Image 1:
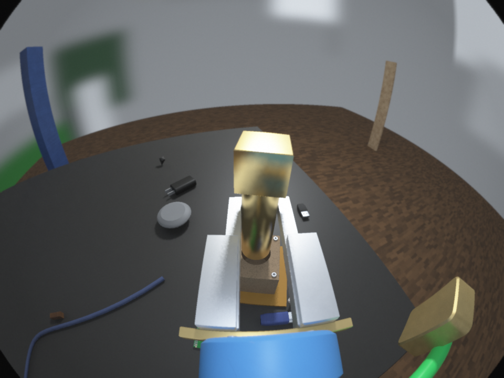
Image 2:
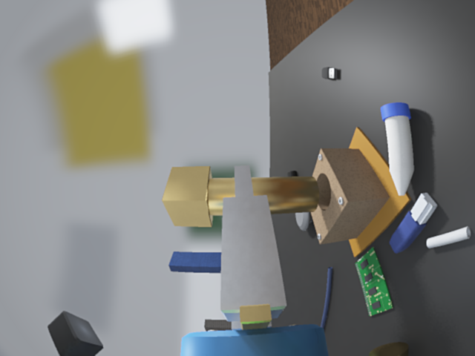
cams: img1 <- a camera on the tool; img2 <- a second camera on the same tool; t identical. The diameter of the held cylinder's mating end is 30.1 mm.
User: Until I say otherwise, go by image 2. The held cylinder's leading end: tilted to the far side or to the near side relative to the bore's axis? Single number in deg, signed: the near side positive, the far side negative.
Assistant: -1

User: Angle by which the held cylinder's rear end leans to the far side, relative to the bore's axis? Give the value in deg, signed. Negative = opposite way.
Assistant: -1

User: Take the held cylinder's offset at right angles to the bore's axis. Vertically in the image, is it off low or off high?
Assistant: Low

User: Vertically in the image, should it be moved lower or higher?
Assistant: Higher

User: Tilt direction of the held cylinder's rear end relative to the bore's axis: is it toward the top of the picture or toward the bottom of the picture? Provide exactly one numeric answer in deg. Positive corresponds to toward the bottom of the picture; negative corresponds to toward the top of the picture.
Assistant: -1
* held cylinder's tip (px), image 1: (255, 247)
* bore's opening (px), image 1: (256, 252)
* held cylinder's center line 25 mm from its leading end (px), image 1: (257, 233)
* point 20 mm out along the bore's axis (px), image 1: (256, 241)
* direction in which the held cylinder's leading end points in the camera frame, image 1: [-0.05, 0.80, 0.60]
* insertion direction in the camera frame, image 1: [-0.02, 0.79, 0.61]
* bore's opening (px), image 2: (322, 191)
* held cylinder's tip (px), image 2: (312, 194)
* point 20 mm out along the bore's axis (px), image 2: (301, 193)
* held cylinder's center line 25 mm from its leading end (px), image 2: (283, 195)
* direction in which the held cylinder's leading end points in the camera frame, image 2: [1.00, -0.02, 0.00]
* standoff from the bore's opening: 11 mm
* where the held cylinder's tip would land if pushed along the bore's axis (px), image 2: (323, 193)
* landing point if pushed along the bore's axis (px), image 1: (255, 253)

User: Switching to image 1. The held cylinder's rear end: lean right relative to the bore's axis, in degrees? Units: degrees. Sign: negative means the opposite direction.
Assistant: 1
